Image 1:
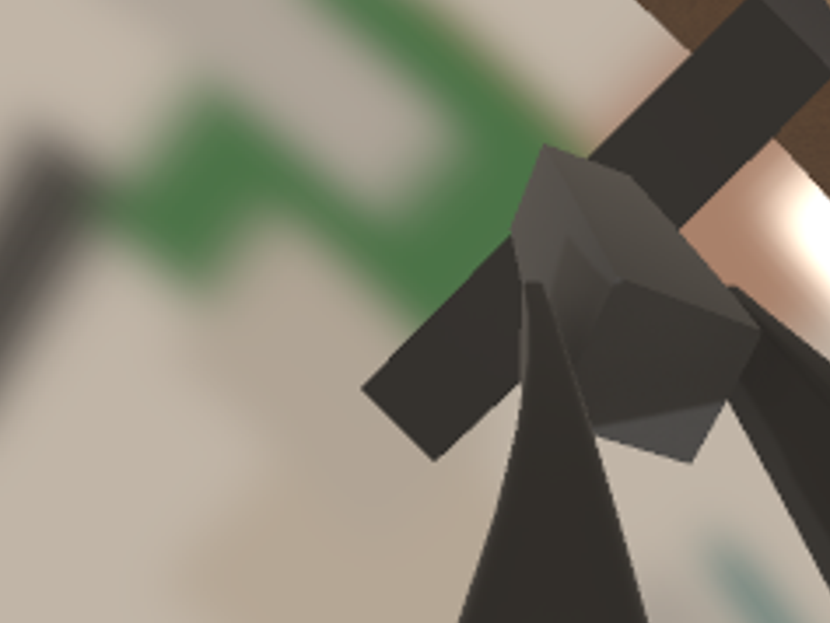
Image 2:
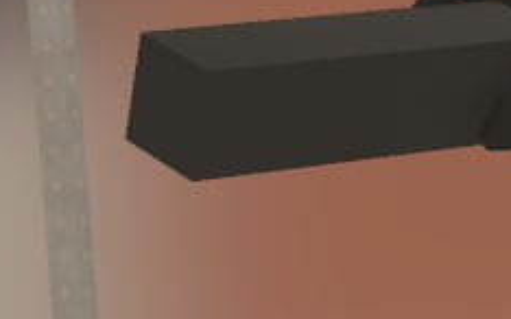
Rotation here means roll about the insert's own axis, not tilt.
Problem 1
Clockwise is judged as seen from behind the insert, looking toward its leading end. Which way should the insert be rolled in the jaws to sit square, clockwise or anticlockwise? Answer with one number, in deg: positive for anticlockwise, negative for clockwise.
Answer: 19
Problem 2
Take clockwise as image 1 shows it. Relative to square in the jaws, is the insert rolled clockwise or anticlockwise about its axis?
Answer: Clockwise
